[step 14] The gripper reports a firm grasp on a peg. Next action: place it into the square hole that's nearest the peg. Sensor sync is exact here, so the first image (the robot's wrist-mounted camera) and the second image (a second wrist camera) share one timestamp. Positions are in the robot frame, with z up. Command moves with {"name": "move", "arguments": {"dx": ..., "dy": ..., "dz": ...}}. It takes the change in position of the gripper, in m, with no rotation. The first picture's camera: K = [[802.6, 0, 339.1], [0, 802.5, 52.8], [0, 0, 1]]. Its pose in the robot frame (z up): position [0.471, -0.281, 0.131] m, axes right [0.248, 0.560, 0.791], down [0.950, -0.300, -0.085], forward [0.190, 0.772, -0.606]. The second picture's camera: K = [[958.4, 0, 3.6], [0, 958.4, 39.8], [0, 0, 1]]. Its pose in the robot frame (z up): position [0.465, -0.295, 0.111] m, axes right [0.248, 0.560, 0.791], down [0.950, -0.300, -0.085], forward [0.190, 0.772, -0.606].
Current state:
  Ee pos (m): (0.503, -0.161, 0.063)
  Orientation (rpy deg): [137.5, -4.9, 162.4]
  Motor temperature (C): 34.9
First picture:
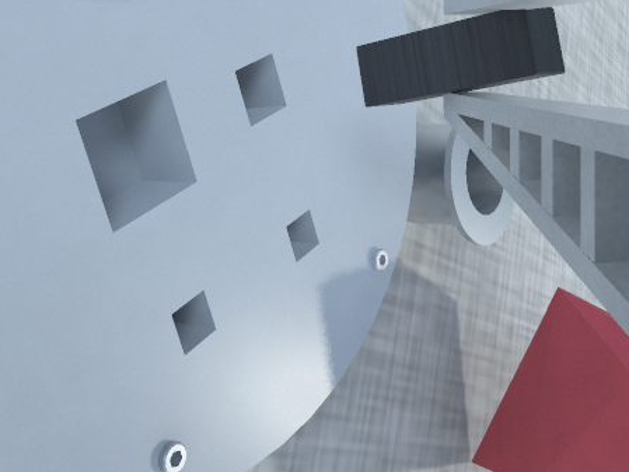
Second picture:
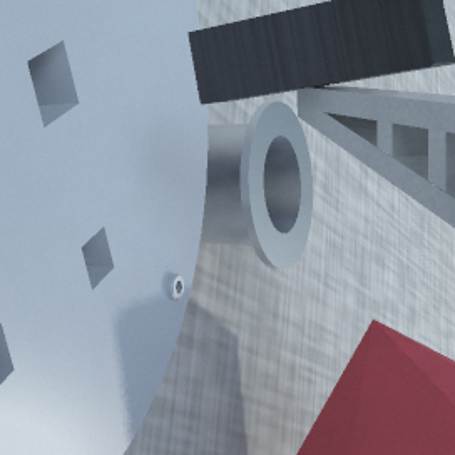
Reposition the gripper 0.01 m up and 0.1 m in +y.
{"name": "move", "arguments": {"dx": 0.000, "dy": 0.100, "dz": 0.010}}
